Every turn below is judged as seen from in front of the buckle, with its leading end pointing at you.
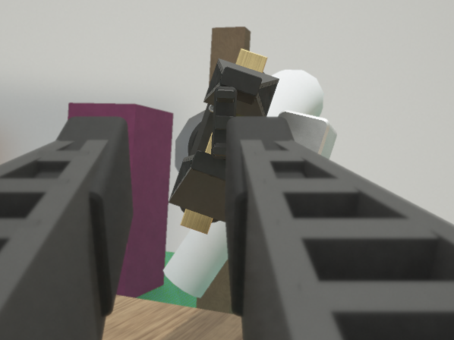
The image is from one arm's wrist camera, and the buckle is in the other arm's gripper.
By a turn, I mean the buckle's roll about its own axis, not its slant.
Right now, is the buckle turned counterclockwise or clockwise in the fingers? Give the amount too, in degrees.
counterclockwise, 15.8 degrees
